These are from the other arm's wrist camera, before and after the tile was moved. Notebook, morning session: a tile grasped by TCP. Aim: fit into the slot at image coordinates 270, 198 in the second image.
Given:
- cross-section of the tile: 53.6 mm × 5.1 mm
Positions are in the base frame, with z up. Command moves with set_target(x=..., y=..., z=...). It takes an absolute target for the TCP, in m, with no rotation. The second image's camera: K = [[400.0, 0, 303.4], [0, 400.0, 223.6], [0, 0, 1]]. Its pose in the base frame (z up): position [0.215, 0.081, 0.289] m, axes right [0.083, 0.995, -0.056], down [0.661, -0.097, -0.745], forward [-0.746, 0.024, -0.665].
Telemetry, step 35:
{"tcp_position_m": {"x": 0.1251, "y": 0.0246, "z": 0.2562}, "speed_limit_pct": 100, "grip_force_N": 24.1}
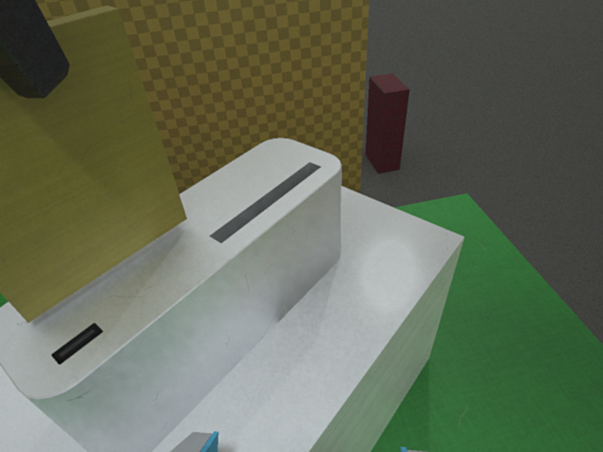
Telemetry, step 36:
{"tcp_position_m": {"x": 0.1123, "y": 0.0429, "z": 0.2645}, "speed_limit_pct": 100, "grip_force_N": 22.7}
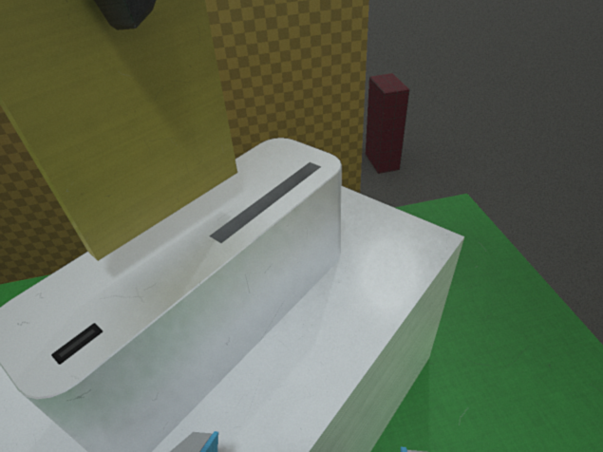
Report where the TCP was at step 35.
{"x": 0.1251, "y": 0.0246, "z": 0.2562}
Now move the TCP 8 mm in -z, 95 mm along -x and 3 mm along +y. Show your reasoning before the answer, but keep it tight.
Now at {"x": 0.1123, "y": 0.0429, "z": 0.2645}
Move by {"x": -0.0950, "y": 0.0030, "z": -0.0080}
x: 0.1123 - 0.0950 = 0.0173
y: 0.0429 + 0.0030 = 0.0459
z: 0.2645 - 0.0080 = 0.2565
Final answer: set_target(x=0.0173, y=0.0459, z=0.2565)
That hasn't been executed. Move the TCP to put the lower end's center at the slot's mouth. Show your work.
Now at {"x": 0.1123, "y": 0.0429, "z": 0.2645}
Move by {"x": -0.0154, "y": 0.0312, "z": -0.0112}
x: 0.1123 - 0.0154 = 0.0969
y: 0.0429 + 0.0312 = 0.0741
z: 0.2645 - 0.0112 = 0.2533
Final answer: set_target(x=0.0969, y=0.0741, z=0.2533)
